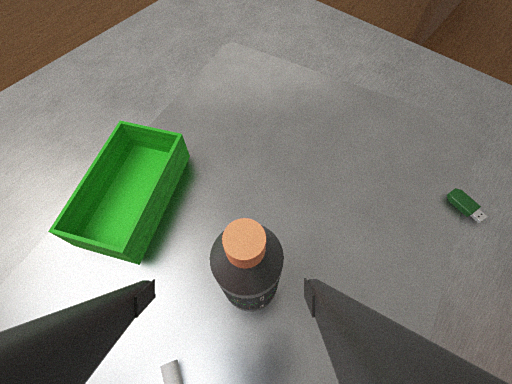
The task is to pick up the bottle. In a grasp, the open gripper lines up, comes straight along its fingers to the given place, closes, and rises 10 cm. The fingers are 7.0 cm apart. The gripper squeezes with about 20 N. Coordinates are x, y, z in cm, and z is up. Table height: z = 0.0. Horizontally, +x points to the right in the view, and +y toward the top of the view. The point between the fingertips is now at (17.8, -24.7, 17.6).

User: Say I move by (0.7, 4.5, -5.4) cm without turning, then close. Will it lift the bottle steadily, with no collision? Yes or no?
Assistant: Yes

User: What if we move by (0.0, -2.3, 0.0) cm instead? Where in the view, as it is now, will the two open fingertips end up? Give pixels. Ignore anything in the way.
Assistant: (147, 342) and (307, 342)

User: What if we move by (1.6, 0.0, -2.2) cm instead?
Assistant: (198, 295) and (328, 295)

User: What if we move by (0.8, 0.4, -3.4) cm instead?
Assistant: (188, 292) and (309, 292)

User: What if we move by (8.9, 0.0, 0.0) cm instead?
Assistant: (344, 287) and (494, 286)

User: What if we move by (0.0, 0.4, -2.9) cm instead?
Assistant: (173, 291) and (296, 290)

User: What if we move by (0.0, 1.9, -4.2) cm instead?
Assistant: (181, 269) and (293, 268)

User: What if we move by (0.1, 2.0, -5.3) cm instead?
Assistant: (187, 271) and (292, 270)

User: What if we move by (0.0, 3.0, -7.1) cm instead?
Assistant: (192, 263) and (287, 262)
